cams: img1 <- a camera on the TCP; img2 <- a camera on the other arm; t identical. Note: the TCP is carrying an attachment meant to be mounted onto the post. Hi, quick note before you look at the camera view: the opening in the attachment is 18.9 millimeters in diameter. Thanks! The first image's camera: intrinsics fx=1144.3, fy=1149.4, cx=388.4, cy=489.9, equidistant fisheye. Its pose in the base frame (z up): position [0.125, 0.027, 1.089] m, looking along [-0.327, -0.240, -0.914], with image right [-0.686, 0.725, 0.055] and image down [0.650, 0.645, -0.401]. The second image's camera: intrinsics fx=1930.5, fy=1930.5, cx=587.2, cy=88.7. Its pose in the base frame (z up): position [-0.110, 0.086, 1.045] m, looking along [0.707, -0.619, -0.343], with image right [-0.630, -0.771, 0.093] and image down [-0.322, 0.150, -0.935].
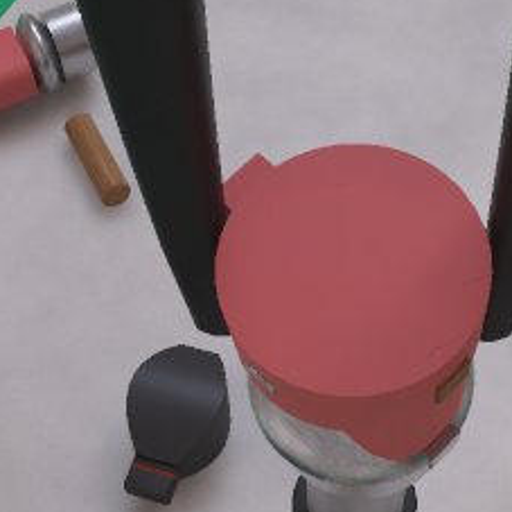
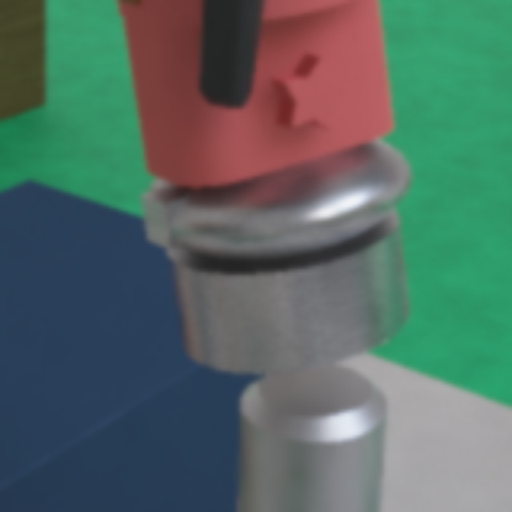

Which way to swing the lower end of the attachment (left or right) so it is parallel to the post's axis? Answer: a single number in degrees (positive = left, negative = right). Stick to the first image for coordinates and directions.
2

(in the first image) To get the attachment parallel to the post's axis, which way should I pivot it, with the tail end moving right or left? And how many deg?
Right, 2°

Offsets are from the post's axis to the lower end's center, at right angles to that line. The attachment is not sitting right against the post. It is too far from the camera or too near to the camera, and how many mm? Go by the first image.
Too near to the camera, by 2.5 mm.

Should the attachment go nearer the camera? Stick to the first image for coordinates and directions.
No

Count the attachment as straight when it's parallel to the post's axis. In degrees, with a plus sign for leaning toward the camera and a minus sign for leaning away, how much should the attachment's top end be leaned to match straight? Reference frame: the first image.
-11°

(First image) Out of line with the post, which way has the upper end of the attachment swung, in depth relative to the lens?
Toward the lens

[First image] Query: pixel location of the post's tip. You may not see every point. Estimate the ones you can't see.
[360, 420]

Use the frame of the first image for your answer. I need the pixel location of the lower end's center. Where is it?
[363, 411]

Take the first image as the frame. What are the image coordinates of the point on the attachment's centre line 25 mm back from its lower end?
[359, 354]

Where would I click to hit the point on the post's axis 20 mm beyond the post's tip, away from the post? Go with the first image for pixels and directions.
[365, 355]

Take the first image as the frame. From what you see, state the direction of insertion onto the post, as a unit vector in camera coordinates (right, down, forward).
[-0.06, 0.40, 0.91]

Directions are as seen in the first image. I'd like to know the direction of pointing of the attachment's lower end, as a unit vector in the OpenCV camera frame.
[0.00, 0.22, 0.98]

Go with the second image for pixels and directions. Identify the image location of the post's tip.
[315, 388]

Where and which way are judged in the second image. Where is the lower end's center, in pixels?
[297, 326]

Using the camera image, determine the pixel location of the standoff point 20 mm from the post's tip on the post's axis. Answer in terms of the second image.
[323, 236]

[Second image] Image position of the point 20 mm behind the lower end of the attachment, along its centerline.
[274, 166]

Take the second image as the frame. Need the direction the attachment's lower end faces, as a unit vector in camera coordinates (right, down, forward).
[0.09, 0.96, 0.27]

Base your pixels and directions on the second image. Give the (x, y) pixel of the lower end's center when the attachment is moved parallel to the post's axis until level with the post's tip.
[294, 386]

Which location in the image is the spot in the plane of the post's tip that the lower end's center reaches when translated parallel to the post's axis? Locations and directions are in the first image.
[361, 434]

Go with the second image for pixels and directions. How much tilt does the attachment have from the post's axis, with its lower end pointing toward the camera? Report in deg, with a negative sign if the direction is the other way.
6

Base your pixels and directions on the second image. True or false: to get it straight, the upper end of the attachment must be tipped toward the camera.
True

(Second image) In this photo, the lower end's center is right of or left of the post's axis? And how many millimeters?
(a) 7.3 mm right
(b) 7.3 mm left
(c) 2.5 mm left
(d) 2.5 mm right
c
